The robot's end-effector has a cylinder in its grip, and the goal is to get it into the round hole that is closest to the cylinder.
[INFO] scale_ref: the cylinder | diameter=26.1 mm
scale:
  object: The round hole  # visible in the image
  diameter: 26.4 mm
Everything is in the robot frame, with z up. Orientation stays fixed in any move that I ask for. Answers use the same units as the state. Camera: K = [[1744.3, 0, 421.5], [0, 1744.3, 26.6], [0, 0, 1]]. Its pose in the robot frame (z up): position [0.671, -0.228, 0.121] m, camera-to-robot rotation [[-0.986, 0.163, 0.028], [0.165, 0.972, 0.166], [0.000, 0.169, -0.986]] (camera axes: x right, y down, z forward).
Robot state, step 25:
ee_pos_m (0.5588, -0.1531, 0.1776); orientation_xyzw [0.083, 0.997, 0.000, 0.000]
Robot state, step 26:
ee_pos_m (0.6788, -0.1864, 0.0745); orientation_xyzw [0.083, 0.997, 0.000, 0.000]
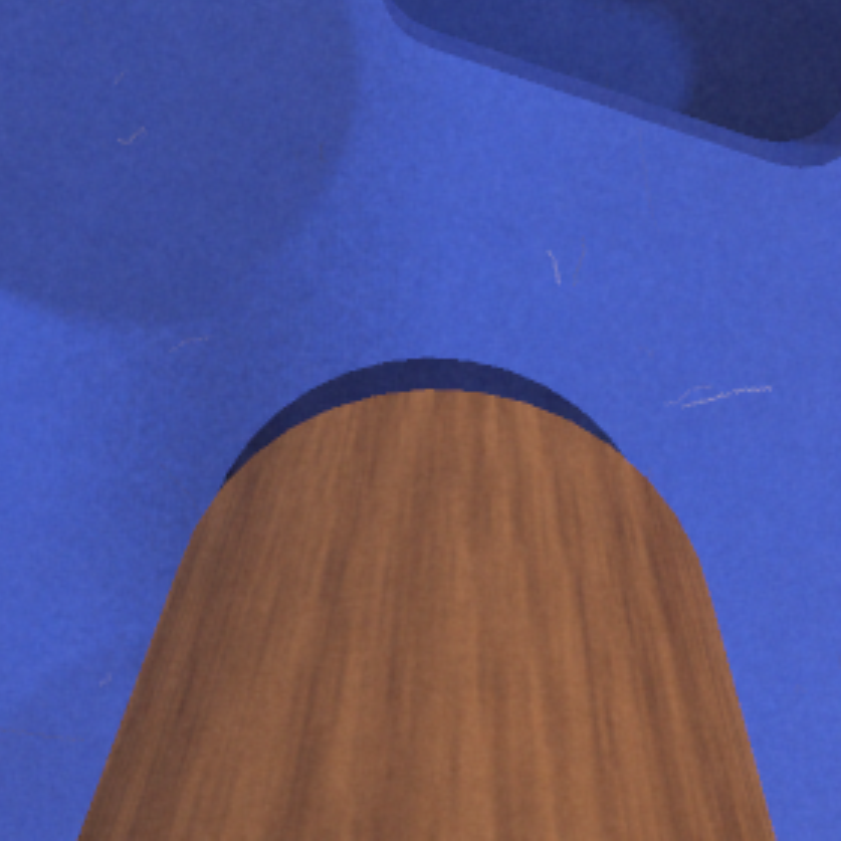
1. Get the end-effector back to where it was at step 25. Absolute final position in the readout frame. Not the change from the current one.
(0.5588, -0.1531, 0.1776)
